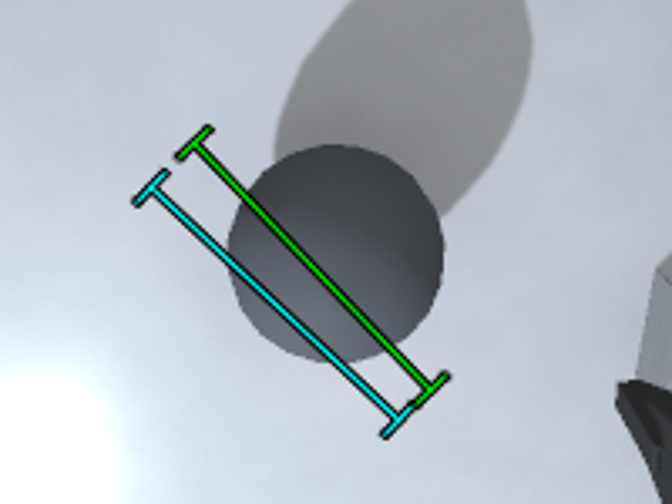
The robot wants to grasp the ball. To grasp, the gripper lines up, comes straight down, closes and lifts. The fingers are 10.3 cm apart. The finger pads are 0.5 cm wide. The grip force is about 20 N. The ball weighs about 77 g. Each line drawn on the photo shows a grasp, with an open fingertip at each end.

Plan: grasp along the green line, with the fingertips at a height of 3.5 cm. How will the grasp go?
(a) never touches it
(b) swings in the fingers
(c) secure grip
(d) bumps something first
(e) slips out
c
